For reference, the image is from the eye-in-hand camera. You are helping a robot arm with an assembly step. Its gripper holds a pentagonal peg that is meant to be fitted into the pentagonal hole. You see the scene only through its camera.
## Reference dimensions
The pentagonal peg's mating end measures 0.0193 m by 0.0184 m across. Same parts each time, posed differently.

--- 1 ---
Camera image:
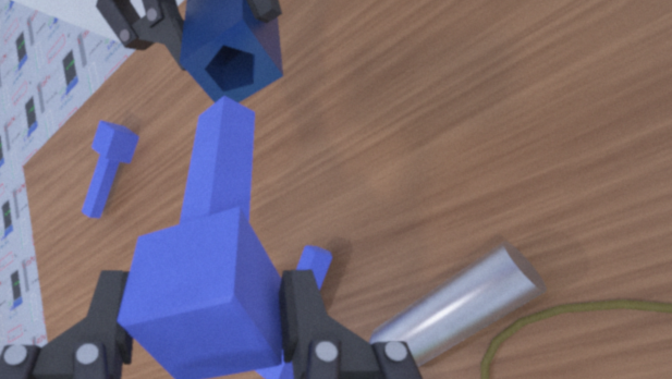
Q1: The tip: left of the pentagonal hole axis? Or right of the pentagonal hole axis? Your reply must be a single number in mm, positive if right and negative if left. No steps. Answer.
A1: -1
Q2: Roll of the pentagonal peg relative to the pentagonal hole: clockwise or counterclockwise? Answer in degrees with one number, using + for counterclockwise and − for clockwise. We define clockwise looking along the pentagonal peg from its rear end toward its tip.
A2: -11
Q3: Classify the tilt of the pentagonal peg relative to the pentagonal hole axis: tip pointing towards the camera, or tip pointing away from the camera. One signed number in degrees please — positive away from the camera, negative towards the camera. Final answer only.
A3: 4
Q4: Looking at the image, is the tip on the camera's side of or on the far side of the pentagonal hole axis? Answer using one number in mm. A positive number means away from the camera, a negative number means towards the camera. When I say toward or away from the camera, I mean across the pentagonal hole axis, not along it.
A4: 2
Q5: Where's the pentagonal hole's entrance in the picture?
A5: (231, 69)
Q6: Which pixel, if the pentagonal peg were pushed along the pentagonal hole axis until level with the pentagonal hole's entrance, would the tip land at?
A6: (228, 73)

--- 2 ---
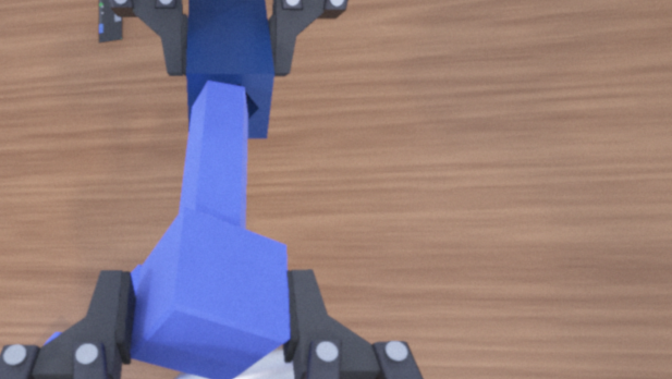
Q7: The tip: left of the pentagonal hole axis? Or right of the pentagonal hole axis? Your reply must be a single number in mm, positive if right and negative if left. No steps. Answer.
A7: -2
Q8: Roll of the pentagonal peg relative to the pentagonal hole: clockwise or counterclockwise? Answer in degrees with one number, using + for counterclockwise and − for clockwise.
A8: -27
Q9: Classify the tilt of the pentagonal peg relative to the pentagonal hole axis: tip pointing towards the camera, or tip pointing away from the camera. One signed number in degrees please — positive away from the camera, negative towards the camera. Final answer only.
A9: 2
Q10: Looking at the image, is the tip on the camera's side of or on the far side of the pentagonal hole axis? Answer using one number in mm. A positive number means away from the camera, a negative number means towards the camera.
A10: -4
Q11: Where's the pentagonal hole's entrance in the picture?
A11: (229, 108)
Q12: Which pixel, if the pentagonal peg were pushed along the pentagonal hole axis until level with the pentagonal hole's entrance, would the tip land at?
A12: (221, 98)

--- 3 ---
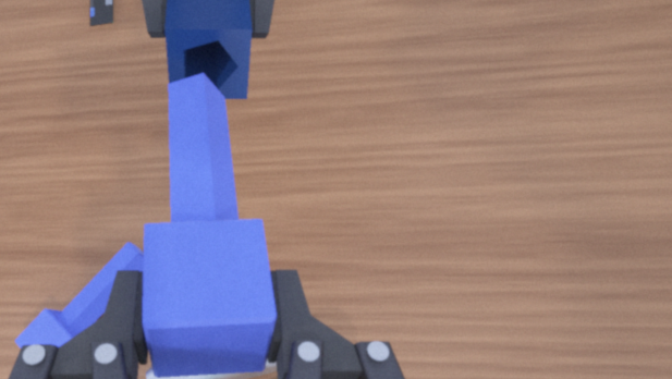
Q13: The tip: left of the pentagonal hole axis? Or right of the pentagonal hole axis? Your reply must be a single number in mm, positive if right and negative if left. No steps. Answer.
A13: -5
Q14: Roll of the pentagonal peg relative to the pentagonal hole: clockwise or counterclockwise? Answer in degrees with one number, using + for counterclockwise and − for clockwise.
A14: 0
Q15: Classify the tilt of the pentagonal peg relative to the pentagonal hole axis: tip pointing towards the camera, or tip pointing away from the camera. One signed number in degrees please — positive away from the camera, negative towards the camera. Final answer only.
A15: -1
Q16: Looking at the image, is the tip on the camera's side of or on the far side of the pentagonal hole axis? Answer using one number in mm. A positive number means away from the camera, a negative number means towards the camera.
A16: 1
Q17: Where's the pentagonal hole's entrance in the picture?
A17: (208, 66)
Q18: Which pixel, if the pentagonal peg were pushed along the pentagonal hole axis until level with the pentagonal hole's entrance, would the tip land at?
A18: (194, 67)

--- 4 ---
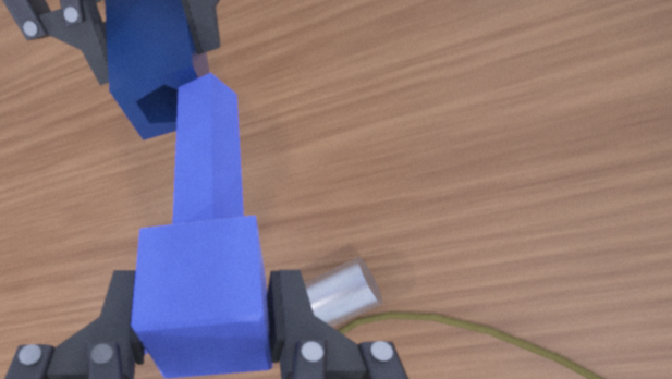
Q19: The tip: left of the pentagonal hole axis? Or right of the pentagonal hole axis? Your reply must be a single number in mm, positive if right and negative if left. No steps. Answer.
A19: 14
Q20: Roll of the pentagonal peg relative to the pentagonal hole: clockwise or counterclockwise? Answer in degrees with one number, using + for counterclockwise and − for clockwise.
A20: -7
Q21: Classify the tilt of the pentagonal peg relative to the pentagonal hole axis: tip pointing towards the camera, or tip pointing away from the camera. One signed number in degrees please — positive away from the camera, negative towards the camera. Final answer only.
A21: 11
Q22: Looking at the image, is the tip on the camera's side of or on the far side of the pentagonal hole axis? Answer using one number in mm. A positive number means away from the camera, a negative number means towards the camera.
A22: -4
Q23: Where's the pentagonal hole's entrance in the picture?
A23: (165, 106)
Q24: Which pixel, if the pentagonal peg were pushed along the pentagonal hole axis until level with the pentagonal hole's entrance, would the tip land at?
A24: (206, 92)

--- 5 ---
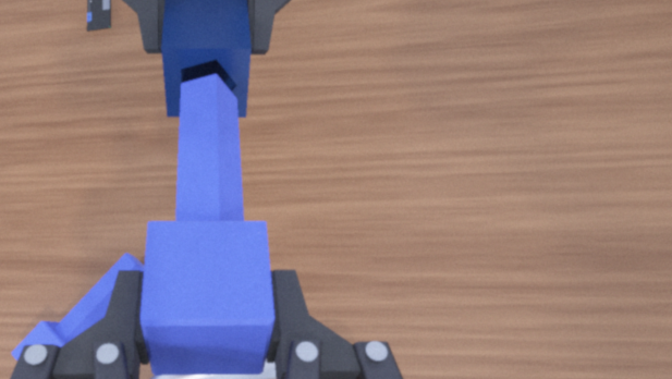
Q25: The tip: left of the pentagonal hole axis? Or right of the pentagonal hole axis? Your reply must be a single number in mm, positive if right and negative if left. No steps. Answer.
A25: 0
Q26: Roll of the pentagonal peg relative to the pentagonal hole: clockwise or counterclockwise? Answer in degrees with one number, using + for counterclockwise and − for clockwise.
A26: 0
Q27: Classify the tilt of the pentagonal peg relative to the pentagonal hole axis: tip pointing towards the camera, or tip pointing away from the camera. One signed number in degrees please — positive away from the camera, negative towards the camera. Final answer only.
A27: 0
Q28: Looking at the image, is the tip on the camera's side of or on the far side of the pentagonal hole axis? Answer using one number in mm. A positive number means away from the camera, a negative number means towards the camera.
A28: 0
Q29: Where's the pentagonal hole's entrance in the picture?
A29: (206, 85)
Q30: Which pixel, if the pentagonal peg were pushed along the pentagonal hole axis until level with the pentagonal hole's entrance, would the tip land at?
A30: (206, 85)

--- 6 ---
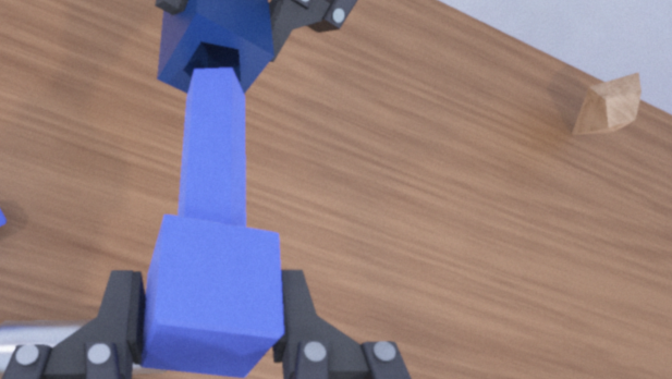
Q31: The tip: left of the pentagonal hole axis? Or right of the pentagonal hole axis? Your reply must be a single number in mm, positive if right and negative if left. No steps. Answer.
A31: 0
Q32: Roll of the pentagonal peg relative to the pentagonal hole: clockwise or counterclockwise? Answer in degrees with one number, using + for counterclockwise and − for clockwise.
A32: 17
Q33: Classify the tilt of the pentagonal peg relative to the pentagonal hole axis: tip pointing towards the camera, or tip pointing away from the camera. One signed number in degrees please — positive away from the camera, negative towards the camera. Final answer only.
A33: -2
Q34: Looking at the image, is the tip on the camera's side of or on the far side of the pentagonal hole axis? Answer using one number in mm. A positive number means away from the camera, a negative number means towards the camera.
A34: 3
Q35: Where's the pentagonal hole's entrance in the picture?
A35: (214, 67)
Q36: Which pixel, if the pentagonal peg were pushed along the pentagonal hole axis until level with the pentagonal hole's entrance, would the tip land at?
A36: (215, 75)

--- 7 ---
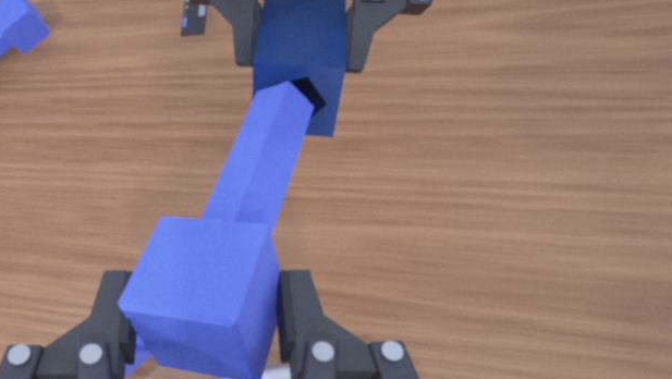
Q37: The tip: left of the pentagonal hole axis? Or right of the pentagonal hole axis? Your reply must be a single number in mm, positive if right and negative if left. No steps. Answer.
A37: -3
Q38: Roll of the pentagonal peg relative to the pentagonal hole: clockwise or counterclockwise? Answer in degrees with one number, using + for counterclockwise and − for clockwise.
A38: 12
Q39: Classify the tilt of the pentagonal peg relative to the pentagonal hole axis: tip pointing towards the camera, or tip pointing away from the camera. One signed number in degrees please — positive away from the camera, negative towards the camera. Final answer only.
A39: 0
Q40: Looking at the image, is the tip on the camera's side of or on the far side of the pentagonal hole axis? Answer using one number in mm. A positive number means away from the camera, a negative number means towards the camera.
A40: 0
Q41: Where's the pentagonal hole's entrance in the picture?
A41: (295, 102)
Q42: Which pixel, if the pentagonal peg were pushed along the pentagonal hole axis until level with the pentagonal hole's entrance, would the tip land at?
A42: (284, 101)

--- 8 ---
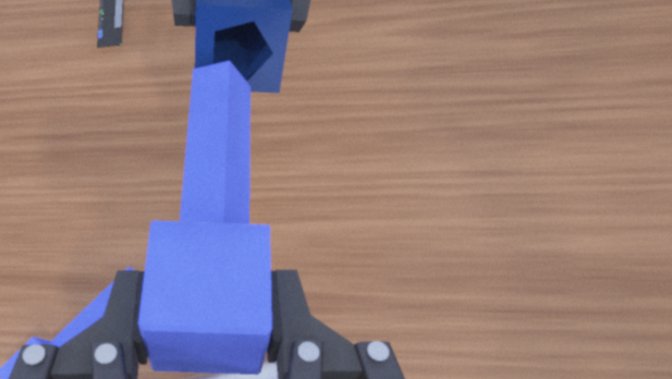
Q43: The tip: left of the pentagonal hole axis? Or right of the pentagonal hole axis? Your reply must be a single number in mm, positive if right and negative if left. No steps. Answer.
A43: -7
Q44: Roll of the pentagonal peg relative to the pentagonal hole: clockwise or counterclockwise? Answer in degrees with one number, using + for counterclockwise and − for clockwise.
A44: 2
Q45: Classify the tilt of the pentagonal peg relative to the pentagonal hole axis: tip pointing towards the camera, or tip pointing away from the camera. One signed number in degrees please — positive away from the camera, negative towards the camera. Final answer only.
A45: -10
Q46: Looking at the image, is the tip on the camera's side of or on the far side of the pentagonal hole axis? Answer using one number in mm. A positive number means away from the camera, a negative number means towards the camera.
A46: 9
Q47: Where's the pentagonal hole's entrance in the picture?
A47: (240, 51)
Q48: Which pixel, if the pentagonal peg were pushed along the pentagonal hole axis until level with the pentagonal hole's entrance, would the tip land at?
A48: (219, 78)
